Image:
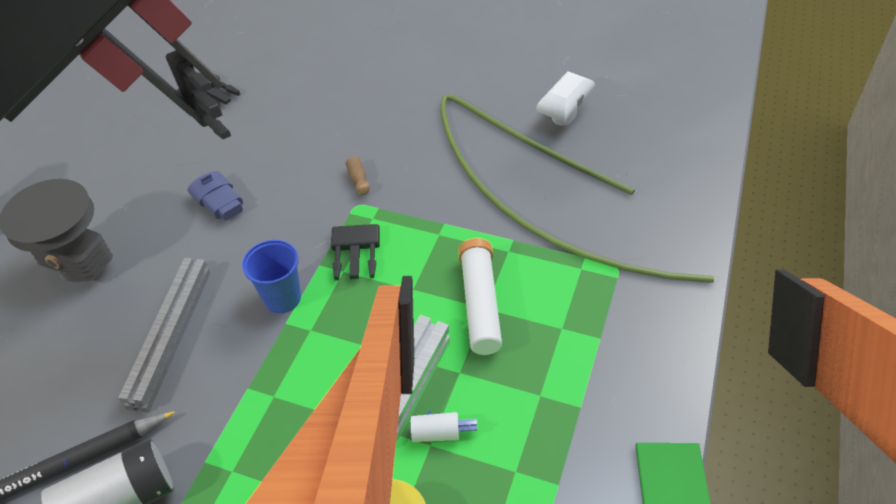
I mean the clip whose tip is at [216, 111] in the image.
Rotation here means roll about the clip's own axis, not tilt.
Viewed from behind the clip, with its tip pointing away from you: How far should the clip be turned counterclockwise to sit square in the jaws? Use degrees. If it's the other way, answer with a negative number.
-24
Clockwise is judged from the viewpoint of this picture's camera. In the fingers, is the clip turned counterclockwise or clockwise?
clockwise
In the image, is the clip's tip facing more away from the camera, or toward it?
toward
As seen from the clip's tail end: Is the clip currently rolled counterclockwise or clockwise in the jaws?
counterclockwise
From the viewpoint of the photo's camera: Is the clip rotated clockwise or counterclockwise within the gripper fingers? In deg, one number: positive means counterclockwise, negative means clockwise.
-24
